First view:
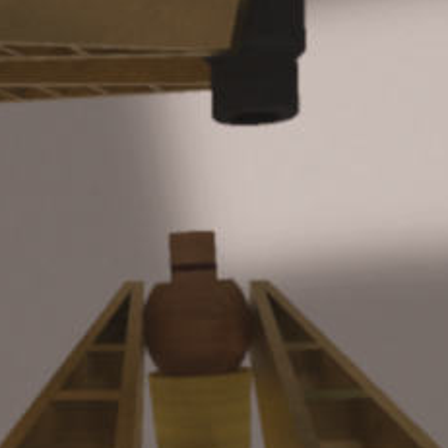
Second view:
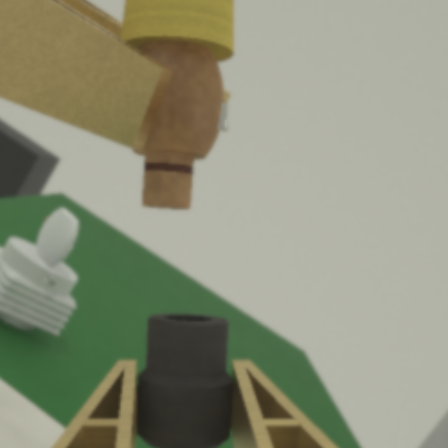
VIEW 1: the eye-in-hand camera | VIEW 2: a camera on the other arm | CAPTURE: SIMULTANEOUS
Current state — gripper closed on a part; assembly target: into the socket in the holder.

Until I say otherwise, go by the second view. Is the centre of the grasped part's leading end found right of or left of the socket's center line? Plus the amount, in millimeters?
Left, 4.8 mm
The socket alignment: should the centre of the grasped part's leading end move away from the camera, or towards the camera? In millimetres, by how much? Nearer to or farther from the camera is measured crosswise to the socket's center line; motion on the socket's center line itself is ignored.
Away, 10.9 mm
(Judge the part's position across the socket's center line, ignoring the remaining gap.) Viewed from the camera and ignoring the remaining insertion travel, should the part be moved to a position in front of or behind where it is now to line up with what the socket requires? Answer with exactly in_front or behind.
behind
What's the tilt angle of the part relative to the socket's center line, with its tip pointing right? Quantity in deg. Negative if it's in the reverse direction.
-1
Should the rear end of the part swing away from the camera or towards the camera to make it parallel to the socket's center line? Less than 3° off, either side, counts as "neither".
neither
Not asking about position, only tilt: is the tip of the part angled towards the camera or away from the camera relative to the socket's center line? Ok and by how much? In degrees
Towards, 1°
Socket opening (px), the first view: (255, 117)
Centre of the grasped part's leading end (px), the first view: (191, 232)
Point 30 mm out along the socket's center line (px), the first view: (260, 287)
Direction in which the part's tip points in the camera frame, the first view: [-0.06, -1.00, -0.03]
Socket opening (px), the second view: (188, 318)
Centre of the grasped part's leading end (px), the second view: (166, 207)
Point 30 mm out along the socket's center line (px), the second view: (196, 152)
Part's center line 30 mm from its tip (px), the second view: (178, 17)
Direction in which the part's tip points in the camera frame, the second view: [-0.07, 0.98, 0.18]
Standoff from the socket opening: 19.7 mm
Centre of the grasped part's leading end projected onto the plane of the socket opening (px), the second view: (161, 324)
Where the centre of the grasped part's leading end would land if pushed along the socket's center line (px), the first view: (187, 120)
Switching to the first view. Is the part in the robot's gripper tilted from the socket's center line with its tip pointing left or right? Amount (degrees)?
Left, 1°
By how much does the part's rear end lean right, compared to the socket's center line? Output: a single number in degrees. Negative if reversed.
1
